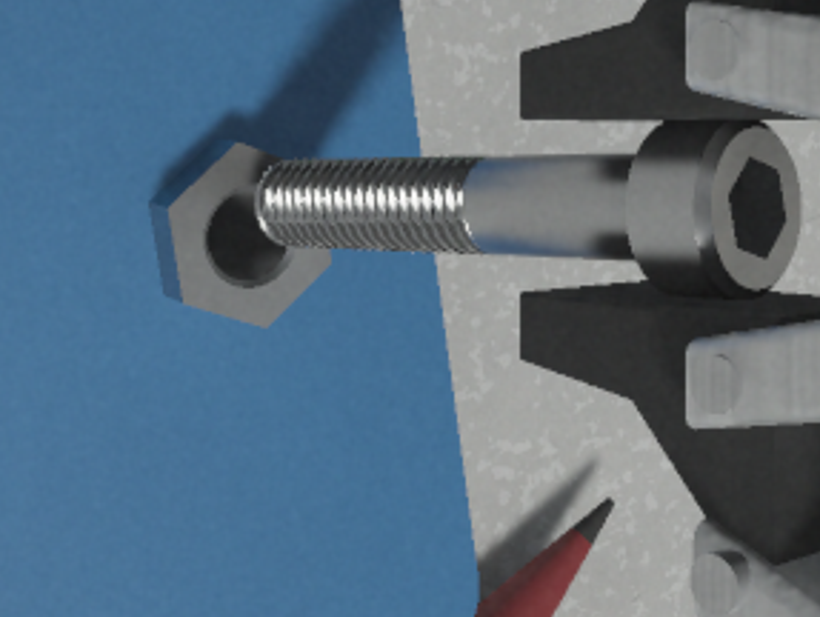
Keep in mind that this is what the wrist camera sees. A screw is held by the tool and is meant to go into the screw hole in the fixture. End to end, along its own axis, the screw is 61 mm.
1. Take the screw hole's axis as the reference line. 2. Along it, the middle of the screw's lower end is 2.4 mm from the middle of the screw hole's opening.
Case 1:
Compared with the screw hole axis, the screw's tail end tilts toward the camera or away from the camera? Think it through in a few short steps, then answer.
If it were straight, the screw would be seen about 28° from end-on
It's seen about 40° from end-on
Its tail end leans 40 - 28 = 12° away from the camera, so its tip points toward the camera
=> Away
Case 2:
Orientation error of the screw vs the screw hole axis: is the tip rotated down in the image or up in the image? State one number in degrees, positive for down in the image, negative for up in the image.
9
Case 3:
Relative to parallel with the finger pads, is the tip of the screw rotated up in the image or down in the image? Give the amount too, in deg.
1 degree down
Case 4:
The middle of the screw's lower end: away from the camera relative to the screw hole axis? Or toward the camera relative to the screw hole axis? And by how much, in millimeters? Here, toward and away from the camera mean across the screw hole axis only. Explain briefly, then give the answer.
Tip at (287, 202), screw hole at (252, 236)
Gap along the axis ≈ 2.4 mm
Pushed straight in, it lands at (277, 200)
Its miss has a component of 14.6 px away from the camera
Scale that way ≈ 7.93 px/mm
Offset = 14.6 / 7.93 = 1.8 mm
=> 1.8 mm away
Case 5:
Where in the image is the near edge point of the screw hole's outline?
(212, 225)
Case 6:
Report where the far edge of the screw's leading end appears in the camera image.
(318, 213)
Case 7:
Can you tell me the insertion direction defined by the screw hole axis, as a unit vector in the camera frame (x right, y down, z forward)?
[-0.50, -0.08, 0.86]
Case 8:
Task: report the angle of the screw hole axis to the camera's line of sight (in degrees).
27
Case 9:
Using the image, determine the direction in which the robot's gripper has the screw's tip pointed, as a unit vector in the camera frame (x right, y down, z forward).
[-0.69, 0.02, 0.72]
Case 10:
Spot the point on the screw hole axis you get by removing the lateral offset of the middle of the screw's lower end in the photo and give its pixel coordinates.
(261, 239)
